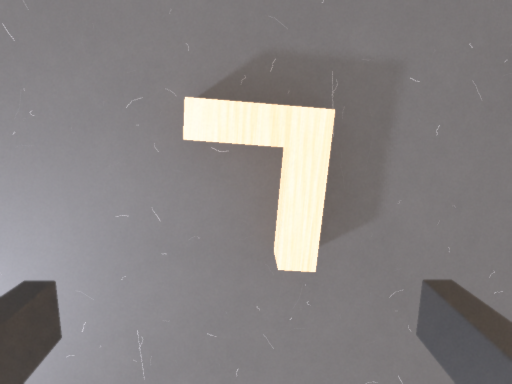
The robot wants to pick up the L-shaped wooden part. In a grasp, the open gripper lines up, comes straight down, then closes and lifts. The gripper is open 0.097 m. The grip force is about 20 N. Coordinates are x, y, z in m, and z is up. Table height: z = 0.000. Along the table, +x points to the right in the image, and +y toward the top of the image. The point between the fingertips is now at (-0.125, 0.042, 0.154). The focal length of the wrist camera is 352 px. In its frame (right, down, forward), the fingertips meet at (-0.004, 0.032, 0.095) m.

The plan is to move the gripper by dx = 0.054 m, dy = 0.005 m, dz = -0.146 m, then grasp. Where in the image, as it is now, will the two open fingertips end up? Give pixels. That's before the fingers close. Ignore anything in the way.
(251, 185) and (393, 186)

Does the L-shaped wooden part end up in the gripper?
Yes
